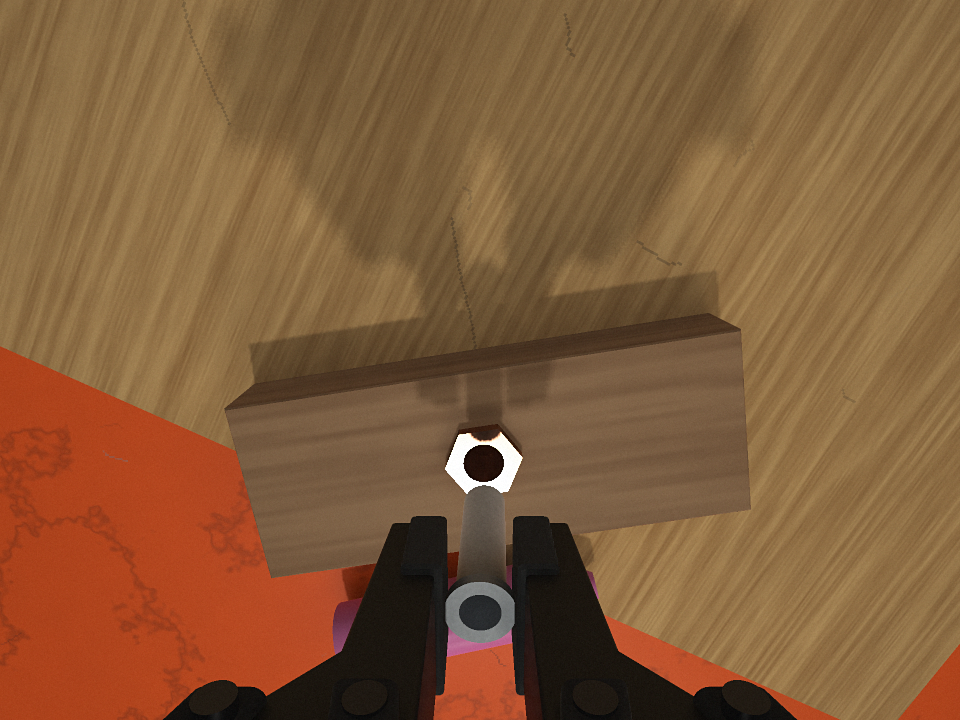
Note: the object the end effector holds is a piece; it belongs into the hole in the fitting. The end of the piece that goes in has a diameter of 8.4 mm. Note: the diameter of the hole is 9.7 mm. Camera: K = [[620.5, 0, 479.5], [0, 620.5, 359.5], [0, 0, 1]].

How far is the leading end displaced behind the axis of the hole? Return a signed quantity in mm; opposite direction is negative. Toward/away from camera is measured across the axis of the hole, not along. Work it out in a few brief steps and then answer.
Leading end at (484, 503), hole at (483, 463)
Gap along the axis ≈ 19.2 mm
Pushed straight in, it lands at (483, 464)
Its miss has a component of 1.5 px away from the viewer
Scale that way ≈ 3.91 px/mm
Offset = 1.5 / 3.91 = 0.4 mm
So: 0.4
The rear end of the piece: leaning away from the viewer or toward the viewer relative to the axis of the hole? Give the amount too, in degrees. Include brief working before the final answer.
If it were straight, the piece would be seen about 28° from end-on
It's seen about 30° from end-on
Its rear end leans 30 - 28 = 2° away from the viewer, so its leading end points toward the viewer
So: 2 deg away
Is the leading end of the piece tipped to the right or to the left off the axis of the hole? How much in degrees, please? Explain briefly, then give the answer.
Leading end at (484, 503)
30 mm back along its center line: (480, 599)
If it were straight, that would be at (485, 592)
The difference has a component of 5.1 px to the left
At about 6.24 px/mm, that's 5.1 / 6.24 = 0.8 mm
Its rear end leans asin(0.8 / 30) = 2° that way, so its leading end points to the right
So: 2 deg right
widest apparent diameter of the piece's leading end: 41 px
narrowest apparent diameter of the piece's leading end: 36 px
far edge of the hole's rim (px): (484, 482)
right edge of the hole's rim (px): (504, 463)
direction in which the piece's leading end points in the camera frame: [0.03, -0.29, 0.96]
